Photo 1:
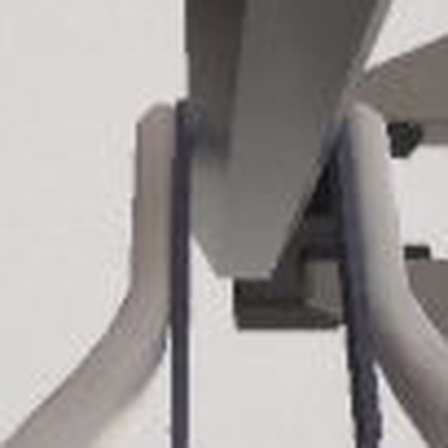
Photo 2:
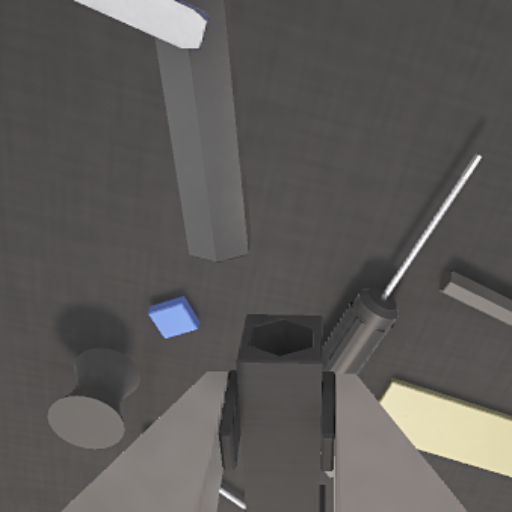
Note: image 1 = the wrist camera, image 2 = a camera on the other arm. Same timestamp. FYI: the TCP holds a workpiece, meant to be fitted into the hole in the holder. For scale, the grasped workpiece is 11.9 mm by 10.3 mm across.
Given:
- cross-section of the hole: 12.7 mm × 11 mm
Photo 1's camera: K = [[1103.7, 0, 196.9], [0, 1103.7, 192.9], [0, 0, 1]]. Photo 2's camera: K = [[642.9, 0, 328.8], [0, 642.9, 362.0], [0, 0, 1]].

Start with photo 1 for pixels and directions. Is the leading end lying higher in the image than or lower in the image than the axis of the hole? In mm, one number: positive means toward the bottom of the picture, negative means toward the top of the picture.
11.0
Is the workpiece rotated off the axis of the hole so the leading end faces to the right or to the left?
Left
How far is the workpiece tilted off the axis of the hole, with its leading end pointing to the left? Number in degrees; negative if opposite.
3
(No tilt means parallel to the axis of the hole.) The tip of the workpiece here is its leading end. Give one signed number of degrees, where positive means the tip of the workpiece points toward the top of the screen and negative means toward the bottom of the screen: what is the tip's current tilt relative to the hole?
2
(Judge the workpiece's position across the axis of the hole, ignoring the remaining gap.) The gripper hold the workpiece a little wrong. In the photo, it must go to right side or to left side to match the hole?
Right side
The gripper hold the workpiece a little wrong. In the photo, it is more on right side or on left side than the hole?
Left side
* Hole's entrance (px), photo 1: [299, 175]
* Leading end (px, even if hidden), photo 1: [242, 233]
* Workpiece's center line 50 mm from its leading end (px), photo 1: [271, 90]
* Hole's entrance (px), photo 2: [282, 336]
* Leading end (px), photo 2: [221, 248]
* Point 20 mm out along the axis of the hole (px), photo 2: [280, 230]
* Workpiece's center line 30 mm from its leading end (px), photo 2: [198, 66]
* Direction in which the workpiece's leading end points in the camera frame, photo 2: [0.01, 0.80, 0.59]
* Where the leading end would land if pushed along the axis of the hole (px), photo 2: [226, 315]
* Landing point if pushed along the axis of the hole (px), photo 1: [244, 259]
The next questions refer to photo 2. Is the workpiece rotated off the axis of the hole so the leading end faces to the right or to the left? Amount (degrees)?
Right, 3 degrees
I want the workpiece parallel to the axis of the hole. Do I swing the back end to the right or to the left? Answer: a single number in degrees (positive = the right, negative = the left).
3
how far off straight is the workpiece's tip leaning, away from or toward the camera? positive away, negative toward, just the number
+3°
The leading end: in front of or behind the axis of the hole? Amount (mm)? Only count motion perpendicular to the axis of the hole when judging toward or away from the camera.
Behind, 8.5 mm
